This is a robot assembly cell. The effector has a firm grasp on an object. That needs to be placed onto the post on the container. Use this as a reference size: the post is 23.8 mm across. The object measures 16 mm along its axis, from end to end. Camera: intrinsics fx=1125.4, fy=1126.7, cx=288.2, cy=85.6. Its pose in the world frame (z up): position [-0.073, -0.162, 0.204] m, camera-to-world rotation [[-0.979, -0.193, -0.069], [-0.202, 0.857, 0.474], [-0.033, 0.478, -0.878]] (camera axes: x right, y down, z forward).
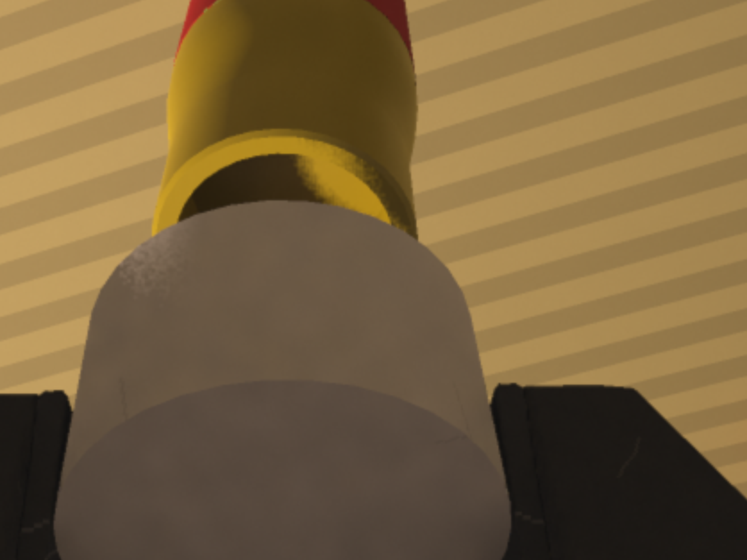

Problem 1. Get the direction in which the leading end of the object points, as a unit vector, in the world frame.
[0.06, -0.07, -1.00]

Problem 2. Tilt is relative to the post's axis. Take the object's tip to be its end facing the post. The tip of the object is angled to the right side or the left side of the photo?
It is angled to the left side.

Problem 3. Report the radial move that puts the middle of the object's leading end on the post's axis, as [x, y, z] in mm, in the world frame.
[-0.4, 4.1, 0.0]

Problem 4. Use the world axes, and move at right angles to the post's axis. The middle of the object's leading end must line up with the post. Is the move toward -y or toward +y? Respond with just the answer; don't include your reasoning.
+y

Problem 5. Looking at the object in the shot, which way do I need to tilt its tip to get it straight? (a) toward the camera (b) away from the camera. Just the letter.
b

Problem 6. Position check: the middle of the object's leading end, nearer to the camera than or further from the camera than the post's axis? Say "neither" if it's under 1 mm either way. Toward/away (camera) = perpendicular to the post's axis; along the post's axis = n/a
nearer

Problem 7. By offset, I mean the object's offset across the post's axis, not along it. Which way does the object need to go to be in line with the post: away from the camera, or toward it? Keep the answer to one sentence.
It needs to go away from the camera.

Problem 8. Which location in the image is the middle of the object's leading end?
(280, 347)

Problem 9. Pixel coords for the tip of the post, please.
(284, 246)

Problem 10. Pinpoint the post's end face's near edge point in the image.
(290, 136)

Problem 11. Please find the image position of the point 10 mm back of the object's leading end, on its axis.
(282, 459)

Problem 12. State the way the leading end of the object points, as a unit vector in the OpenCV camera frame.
[-0.02, -0.55, 0.84]

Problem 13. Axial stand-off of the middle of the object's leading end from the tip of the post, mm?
18 mm

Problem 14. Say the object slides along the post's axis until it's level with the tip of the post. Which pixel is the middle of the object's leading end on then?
(288, 208)
